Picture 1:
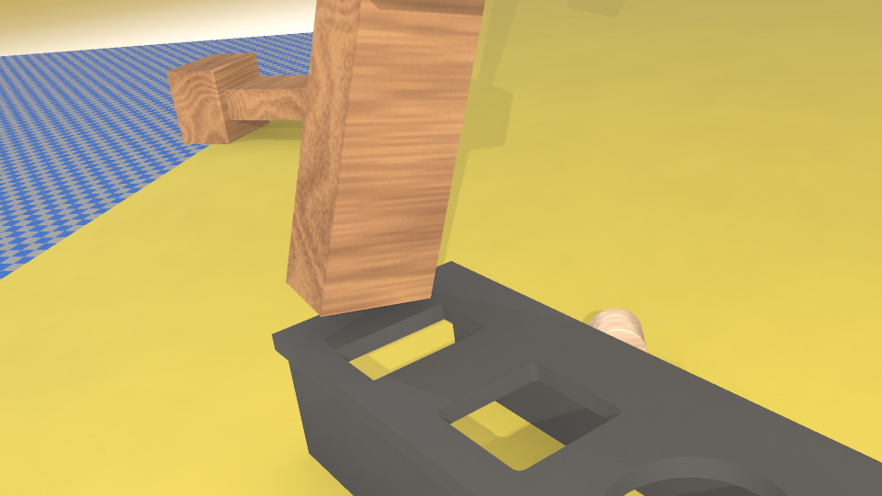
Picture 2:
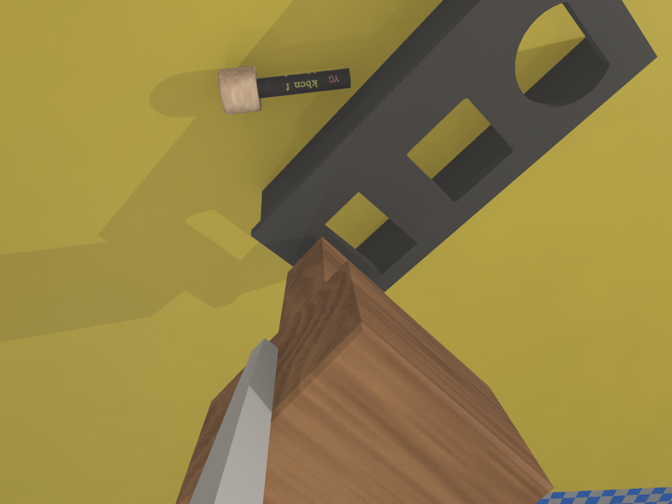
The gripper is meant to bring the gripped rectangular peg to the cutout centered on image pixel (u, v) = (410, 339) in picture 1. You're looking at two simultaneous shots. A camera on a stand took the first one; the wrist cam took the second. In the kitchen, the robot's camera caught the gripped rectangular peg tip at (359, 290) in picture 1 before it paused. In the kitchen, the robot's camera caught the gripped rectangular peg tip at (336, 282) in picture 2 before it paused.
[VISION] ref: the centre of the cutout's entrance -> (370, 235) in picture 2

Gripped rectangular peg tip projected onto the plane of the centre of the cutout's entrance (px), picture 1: (363, 313)
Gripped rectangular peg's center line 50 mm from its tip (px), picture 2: (342, 327)

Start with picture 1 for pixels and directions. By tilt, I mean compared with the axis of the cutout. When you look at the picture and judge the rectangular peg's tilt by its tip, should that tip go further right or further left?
The tip should go further right.
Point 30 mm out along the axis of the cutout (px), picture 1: (395, 242)
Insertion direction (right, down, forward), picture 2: [-0.10, -0.52, 0.85]
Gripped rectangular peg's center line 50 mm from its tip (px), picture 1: (382, 131)
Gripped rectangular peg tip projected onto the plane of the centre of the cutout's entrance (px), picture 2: (334, 272)

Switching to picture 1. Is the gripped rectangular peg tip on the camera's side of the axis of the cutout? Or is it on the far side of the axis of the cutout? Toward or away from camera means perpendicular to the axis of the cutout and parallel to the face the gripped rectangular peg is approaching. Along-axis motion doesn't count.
Far side

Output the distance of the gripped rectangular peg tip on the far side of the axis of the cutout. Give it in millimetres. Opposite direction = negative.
21.0
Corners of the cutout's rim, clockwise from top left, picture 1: (333, 350), (442, 303), (487, 327), (373, 380)
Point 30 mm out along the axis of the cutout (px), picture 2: (382, 273)
